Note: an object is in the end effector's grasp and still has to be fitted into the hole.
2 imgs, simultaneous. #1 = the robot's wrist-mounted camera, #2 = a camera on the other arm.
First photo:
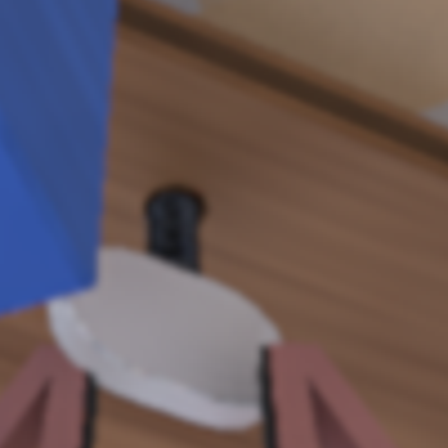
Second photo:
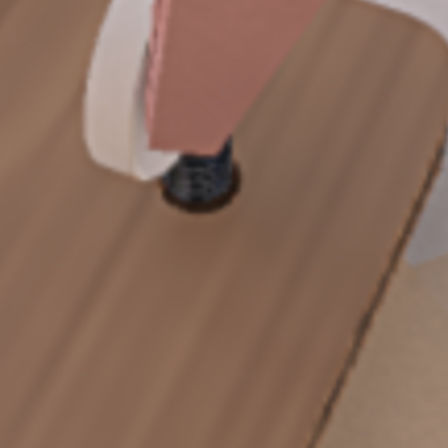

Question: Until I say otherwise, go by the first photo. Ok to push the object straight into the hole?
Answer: Yes. It's lined up and straight, so guide it straight in.
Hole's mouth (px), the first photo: (175, 210)
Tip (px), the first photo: (173, 211)
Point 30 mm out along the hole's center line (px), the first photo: (174, 402)
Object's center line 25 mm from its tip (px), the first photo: (172, 368)
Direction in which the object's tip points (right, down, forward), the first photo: [0.00, -0.53, 0.85]
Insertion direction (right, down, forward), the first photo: [0.00, -0.53, 0.85]
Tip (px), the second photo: (197, 175)
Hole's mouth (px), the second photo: (199, 178)
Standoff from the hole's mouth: 0.2 mm
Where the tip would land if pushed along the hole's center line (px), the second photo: (197, 176)
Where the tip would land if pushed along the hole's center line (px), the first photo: (173, 211)
